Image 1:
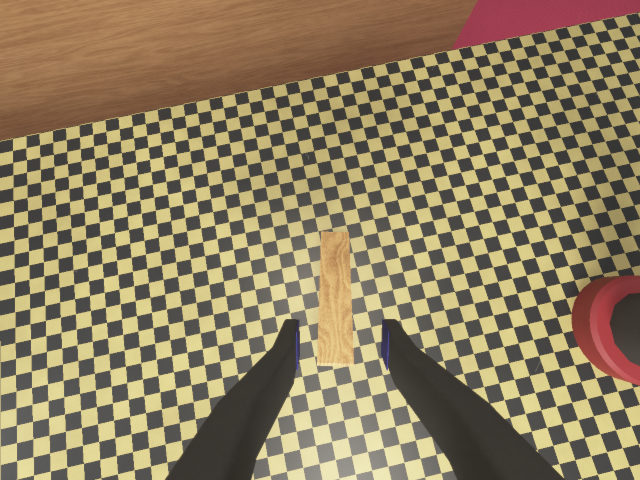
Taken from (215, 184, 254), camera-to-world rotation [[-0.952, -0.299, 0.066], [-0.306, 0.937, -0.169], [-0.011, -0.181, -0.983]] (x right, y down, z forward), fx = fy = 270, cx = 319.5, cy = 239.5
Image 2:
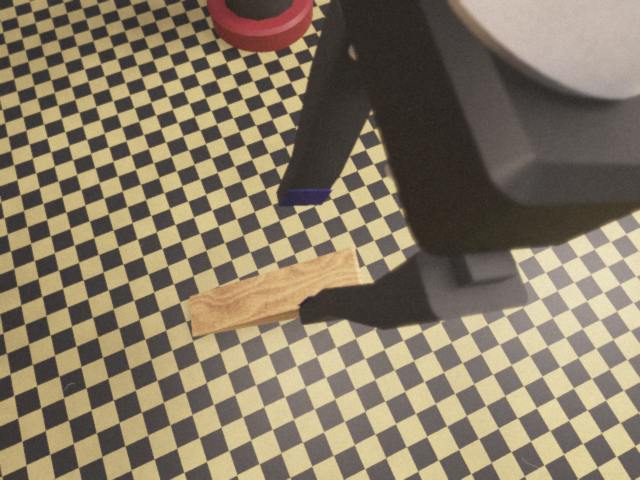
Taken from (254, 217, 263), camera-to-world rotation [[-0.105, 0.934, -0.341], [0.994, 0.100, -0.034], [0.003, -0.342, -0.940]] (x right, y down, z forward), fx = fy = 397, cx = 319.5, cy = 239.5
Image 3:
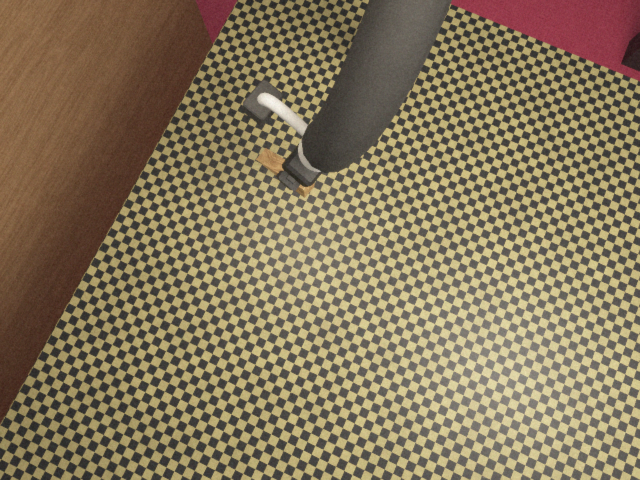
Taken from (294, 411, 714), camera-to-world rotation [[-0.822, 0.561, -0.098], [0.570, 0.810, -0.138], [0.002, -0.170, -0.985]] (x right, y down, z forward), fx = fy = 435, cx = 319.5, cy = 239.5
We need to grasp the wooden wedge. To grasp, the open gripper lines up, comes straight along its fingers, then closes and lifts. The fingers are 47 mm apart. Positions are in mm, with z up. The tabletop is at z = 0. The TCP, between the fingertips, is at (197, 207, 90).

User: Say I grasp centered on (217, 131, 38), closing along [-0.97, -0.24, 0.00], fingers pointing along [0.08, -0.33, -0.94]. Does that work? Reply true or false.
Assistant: false
